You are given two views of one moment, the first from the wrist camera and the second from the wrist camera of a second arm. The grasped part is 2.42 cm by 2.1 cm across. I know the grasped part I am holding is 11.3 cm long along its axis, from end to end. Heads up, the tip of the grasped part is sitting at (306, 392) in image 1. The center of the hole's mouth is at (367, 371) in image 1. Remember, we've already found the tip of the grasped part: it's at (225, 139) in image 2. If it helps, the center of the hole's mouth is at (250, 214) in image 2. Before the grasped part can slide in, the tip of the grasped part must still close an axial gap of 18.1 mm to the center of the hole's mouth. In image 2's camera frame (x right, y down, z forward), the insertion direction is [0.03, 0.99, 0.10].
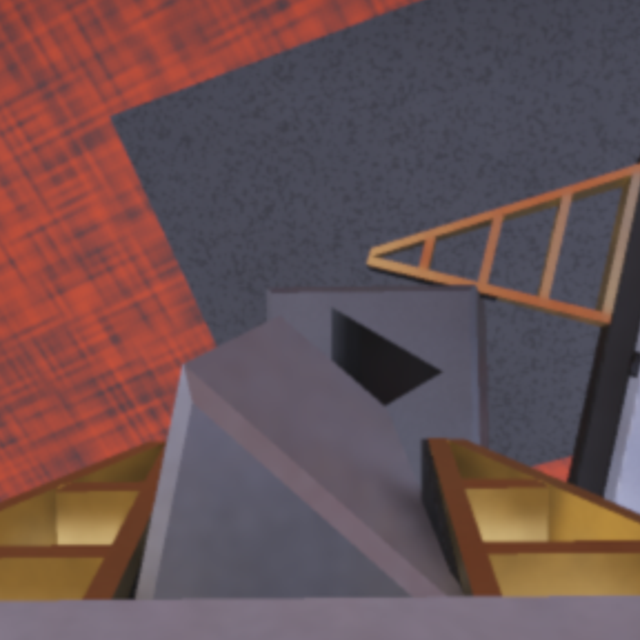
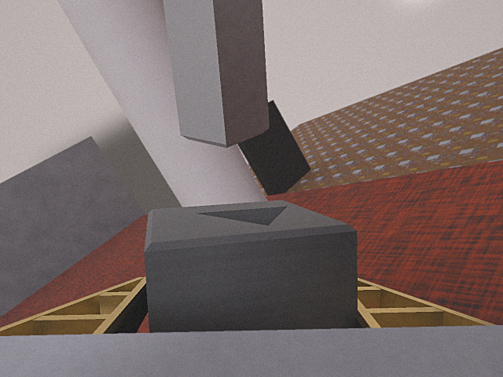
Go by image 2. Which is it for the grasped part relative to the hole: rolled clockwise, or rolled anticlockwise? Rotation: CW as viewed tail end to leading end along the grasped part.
clockwise

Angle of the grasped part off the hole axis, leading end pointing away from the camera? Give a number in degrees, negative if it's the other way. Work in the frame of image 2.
11

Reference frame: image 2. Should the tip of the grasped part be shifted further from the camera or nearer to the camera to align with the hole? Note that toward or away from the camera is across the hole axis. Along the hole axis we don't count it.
nearer

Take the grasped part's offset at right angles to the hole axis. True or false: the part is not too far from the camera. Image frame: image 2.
False
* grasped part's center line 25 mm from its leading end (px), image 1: (301, 409)
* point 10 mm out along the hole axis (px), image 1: (359, 371)
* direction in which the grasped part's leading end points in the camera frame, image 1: [-0.01, 0.10, 1.00]
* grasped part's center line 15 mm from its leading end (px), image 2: (220, 78)
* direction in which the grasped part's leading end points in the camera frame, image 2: [0.07, 0.95, 0.29]
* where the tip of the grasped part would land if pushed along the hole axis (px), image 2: (228, 210)
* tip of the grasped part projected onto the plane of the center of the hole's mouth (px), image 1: (326, 391)

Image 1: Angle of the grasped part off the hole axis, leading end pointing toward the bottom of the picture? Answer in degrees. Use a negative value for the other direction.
-5

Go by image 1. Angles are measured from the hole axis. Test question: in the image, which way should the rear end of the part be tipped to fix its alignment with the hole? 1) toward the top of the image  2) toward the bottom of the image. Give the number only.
1
